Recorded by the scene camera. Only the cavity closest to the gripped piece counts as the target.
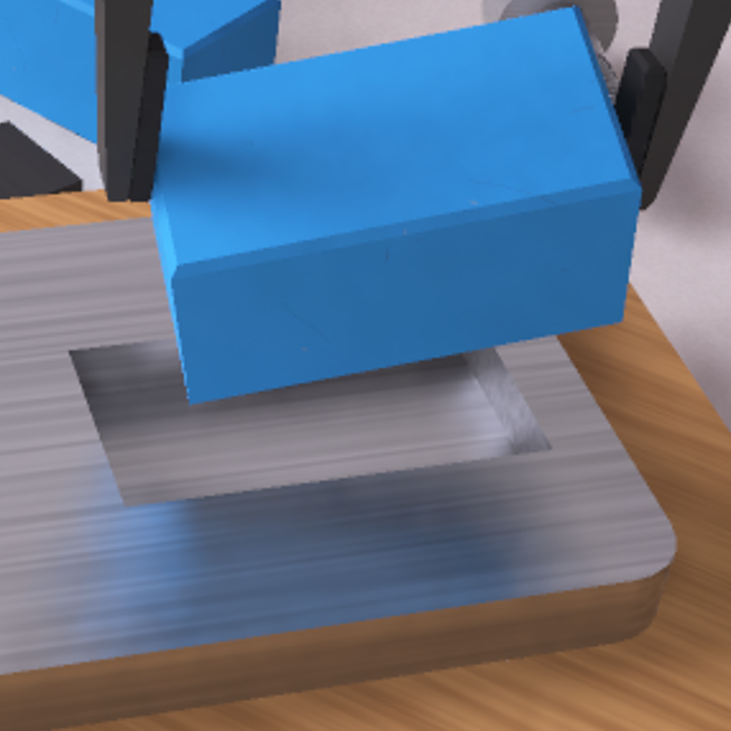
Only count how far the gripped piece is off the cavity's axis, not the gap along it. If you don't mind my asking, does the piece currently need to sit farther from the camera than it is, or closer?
closer
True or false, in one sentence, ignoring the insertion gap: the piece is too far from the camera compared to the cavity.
True, it is too far from the camera.
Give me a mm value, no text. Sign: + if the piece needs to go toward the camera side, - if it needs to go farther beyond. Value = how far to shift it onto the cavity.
3.2
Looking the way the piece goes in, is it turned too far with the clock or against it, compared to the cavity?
With it
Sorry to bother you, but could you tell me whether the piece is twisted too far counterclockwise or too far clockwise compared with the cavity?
Clockwise
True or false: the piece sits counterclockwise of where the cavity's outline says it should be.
False.
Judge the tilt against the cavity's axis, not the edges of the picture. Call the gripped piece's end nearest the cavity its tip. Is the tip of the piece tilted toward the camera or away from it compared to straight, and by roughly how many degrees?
Away from the camera, 18°
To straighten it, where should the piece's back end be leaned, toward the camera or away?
It should be leaned away from the camera.
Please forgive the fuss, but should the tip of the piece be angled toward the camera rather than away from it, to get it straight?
Yes
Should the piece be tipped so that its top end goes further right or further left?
right
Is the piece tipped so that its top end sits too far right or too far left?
left
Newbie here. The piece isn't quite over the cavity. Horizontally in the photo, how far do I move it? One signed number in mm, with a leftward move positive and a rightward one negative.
+5.7 mm
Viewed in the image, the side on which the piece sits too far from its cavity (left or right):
Right
